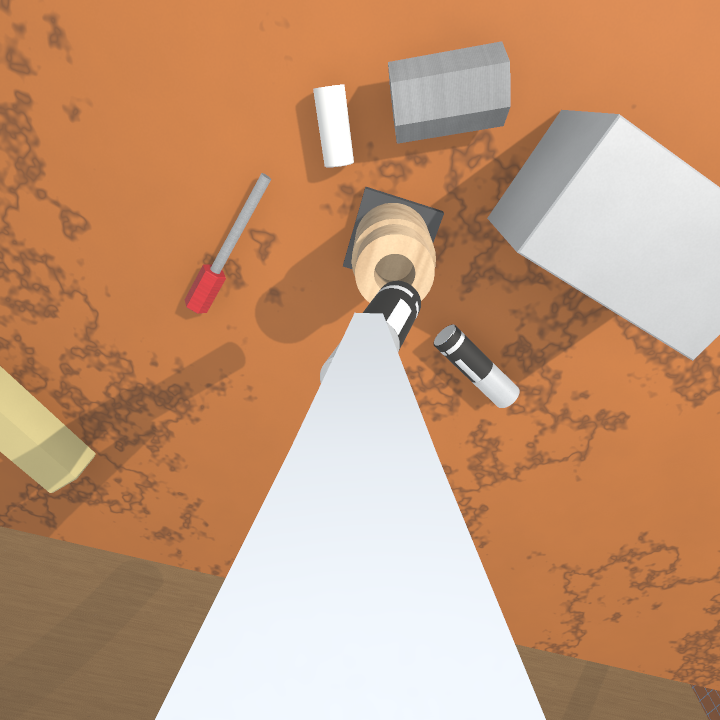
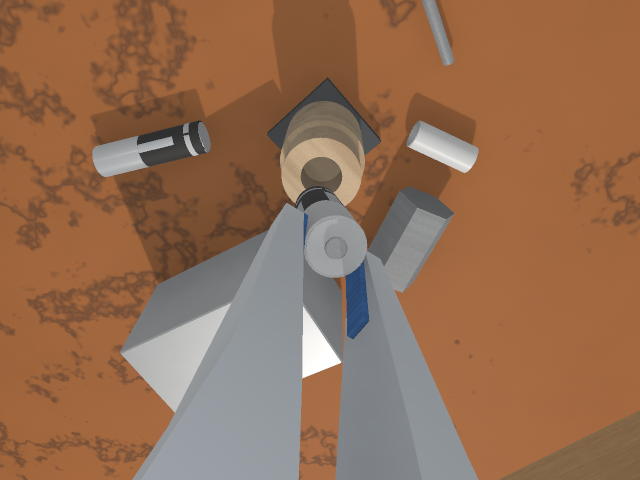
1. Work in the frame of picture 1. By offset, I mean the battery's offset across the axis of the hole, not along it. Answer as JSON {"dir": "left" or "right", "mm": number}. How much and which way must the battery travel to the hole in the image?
{"dir": "left", "mm": 0.7}
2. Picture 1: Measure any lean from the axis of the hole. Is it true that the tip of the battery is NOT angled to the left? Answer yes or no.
yes
